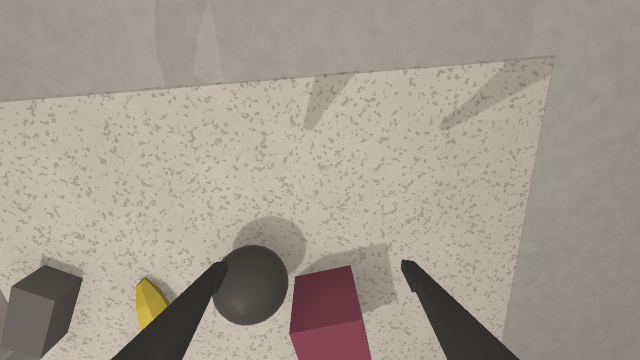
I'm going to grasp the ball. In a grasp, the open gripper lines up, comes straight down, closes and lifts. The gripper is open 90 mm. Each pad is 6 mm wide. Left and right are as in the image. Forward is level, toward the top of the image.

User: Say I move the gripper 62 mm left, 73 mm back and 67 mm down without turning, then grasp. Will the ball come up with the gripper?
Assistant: Yes

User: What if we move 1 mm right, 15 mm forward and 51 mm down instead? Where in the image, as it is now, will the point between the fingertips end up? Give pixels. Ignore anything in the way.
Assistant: [316, 199]

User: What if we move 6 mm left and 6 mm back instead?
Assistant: [303, 274]

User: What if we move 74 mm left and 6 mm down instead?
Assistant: [176, 259]

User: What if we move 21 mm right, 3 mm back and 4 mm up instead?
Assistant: [355, 273]
